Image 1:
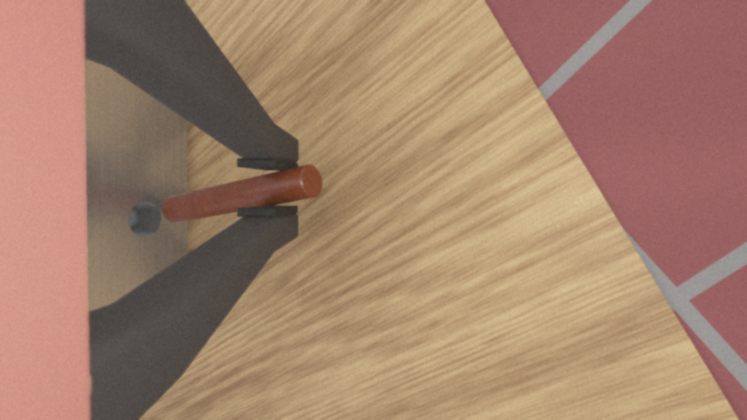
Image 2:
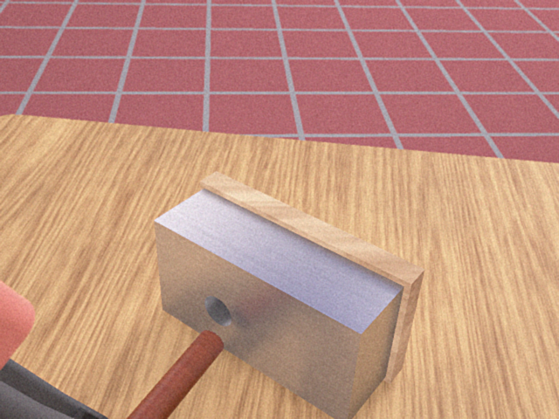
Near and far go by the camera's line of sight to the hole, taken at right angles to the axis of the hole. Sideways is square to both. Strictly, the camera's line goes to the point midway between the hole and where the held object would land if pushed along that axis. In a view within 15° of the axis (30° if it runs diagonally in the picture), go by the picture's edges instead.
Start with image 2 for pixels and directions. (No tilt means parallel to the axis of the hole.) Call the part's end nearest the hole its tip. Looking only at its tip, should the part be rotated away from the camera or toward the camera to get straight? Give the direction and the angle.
Toward the camera, 5.0°

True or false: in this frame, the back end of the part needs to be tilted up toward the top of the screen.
True

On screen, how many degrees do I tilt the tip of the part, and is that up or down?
7.5°, down

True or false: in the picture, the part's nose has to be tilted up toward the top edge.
False

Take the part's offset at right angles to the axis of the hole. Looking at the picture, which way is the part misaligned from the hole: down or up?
Down

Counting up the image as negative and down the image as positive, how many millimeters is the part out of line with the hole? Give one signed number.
+7 mm
